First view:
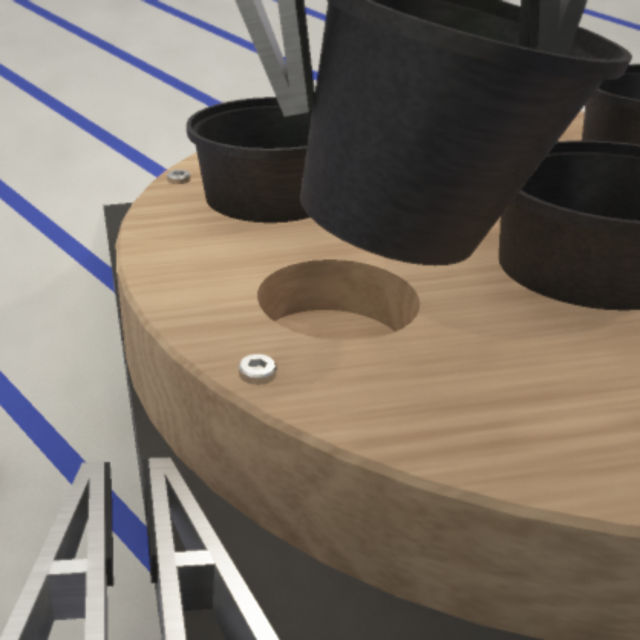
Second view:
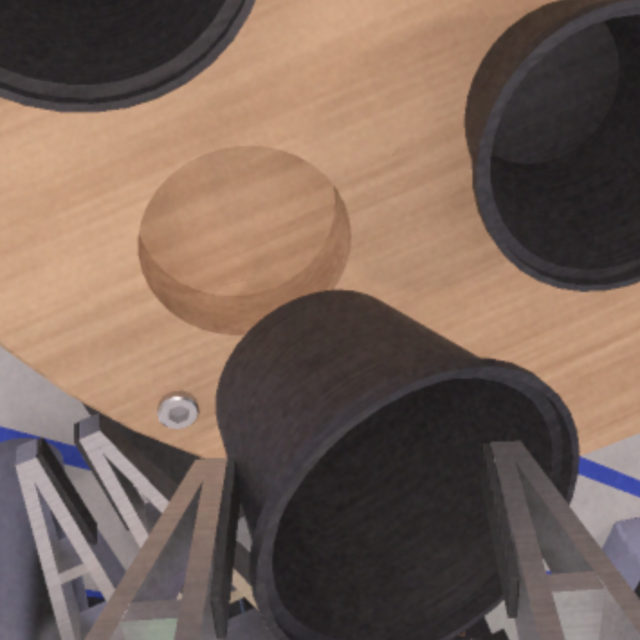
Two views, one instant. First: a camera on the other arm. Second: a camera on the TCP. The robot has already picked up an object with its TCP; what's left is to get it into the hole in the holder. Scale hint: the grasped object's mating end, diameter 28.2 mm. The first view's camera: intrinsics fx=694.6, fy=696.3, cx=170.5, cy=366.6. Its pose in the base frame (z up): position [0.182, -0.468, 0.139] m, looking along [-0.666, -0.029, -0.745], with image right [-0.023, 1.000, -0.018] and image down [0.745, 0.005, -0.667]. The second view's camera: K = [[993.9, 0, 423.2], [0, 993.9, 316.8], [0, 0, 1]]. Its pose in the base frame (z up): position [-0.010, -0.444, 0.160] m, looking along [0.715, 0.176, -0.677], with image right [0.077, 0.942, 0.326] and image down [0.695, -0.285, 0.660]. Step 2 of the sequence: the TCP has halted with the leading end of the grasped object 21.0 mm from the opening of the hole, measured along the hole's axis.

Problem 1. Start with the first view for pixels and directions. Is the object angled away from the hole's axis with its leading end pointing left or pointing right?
Left

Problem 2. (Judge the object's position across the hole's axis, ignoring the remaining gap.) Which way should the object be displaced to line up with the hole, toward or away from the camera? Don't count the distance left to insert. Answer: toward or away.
away

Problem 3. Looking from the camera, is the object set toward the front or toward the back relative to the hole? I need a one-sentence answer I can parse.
It is set toward the front.

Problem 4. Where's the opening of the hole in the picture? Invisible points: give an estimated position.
(336, 296)

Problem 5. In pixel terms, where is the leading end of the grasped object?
(386, 218)

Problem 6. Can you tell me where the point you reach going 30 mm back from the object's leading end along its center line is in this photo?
(470, 15)

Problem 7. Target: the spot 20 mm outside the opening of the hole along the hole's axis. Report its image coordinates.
(347, 196)

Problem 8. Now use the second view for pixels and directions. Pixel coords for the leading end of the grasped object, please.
(317, 384)

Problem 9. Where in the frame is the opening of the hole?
(247, 245)

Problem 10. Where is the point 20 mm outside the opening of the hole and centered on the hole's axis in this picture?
(267, 316)

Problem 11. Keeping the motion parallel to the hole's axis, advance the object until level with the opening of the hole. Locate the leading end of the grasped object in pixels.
(292, 305)

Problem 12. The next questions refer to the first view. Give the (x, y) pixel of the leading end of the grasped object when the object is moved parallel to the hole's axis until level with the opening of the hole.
(370, 329)
